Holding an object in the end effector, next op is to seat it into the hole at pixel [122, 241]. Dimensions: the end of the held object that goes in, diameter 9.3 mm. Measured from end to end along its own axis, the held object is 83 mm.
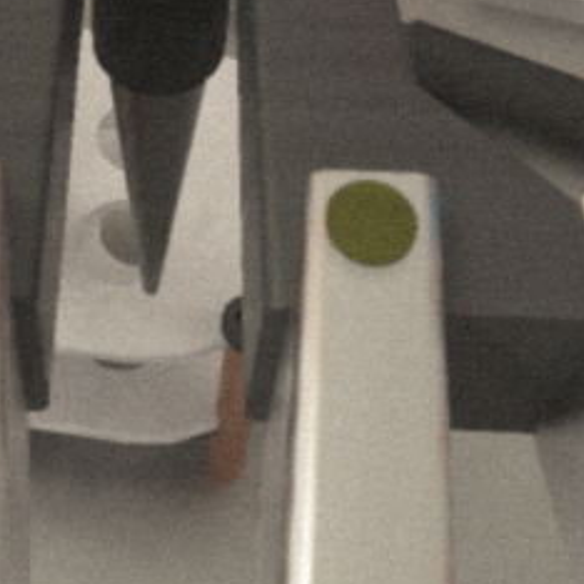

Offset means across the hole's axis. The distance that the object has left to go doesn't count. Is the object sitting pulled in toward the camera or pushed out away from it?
Pulled in toward the camera, 9 mm.

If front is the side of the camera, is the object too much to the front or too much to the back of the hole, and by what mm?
Too much to the front, 9 mm.

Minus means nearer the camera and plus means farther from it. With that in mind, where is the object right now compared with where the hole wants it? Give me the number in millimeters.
-9 mm

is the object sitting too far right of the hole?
yes

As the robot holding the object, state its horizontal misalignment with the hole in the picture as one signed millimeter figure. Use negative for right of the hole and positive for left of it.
-3 mm

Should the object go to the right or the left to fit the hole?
It should go to the left.
